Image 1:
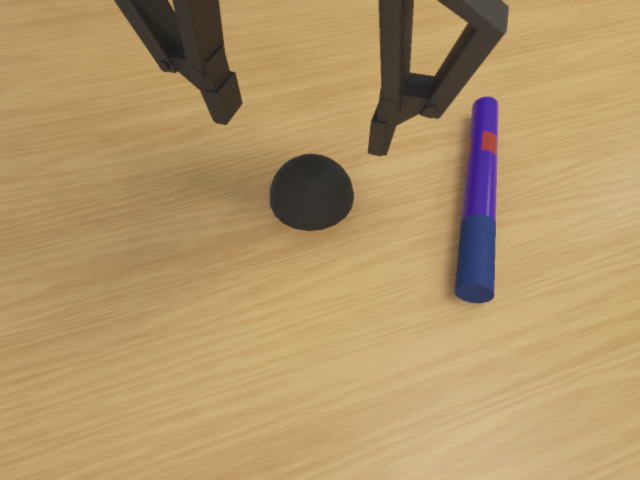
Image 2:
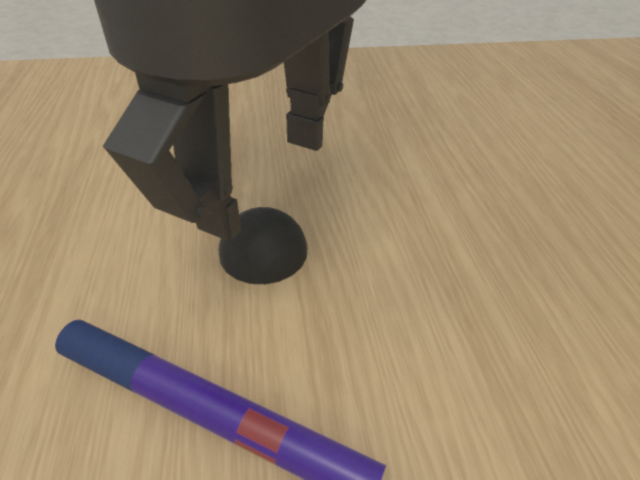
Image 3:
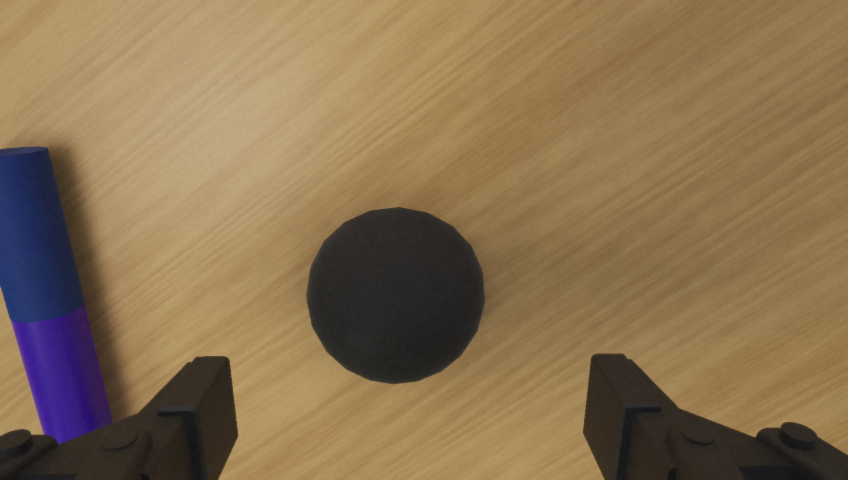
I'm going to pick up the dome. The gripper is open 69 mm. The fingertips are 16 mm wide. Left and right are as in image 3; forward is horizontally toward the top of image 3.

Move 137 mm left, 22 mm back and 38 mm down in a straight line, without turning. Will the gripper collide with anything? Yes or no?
Yes
